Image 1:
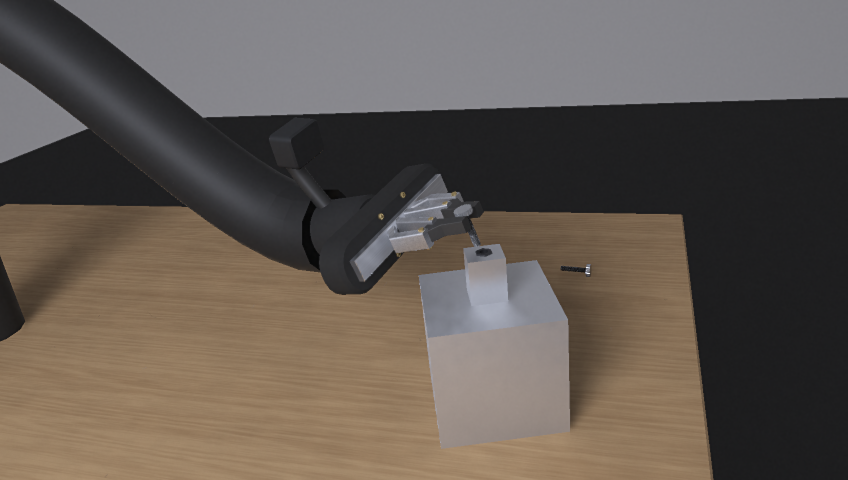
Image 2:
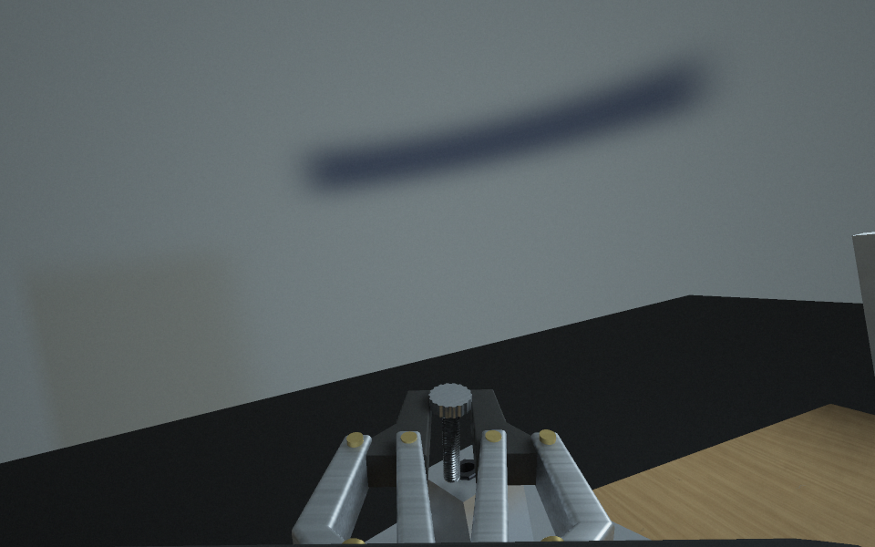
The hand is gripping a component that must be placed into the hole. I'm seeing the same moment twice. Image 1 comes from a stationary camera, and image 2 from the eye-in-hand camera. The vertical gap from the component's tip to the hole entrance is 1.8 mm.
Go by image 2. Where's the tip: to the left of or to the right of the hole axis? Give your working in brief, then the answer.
Tip at [451, 477], hole at [466, 467]
Gap along the axis ≈ 1.8 mm
Pushed straight in, it lands at [452, 482]
Its miss has a component of 16.2 px to the left
Scale that way ≈ 2.76 px/mm
Offset = 16.2 / 2.76 = 5.9 mm
Final answer: Left
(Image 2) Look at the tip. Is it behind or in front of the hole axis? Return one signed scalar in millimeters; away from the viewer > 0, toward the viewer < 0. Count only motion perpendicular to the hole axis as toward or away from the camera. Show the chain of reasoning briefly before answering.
Image 2: tip at [451, 477], hole at [466, 467]
Image 1: tip at [477, 245], hole at [483, 251]
Let g be the gap along the axis, d the offset away from image 2's camera, and s the offset to the right in image 2
s ≈ -5.9 mm
In image 2 it looks -2.0 mm out along the axis: 0.89 g + 0.46 d + 0.01 s = -2.0
In image 1 it looks -4.6 mm across the axis (right is positive): 0.91 d - 0.41 s = -4.6
Solving: g = 1.8 mm, d = -7.7 mm
Final answer: -7.7
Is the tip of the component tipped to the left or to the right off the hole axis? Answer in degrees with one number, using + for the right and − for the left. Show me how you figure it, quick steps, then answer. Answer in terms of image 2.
Tip at [451, 477]
30 mm back along its center line: [450, 401]
If it were straight, that would be at [436, 394]
The difference has a component of 12.7 px to the right
At about 2.93 px/mm, that's 12.7 / 2.93 = 4.3 mm
Its tail end leans asin(4.3 / 30) = 8° that way, so its tip points to the left
Final answer: -8
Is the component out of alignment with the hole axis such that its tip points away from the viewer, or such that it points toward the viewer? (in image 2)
Away
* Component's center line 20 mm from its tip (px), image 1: [468, 223]
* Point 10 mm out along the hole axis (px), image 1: [482, 239]
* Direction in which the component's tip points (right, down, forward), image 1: [0.38, 0.84, 0.40]
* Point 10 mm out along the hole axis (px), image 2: [461, 441]
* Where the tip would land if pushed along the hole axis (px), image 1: [477, 247]
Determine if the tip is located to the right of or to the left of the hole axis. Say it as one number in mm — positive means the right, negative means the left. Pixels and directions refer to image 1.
-4.5
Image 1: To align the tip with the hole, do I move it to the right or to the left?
Right
